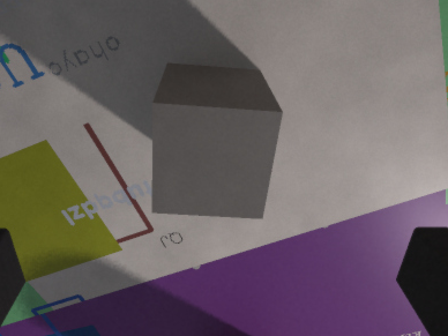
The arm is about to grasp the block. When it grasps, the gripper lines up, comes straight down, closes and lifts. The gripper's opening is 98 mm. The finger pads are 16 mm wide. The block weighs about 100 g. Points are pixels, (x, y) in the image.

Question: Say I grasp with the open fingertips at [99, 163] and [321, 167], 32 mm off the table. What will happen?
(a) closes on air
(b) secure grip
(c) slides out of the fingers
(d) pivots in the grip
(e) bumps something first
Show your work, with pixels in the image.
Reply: Way in: clear.
The fingers overlap it by 23 mm from their tips.
Width at the pads: 44 mm
Once gripped, the pads press on it head-on.
Weight: about 100 g
Center of mass: [211, 134], 13 mm horizontally from the middle of where it's gripped
The pads can hold that.
Answer: b
